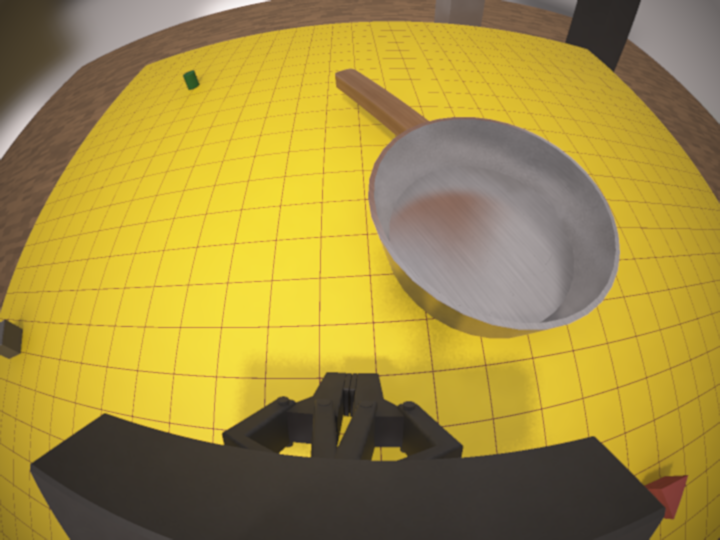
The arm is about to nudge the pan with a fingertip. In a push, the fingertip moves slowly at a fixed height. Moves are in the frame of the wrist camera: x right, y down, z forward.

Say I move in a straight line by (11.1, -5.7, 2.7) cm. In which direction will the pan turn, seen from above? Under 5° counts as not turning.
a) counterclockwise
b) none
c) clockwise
a
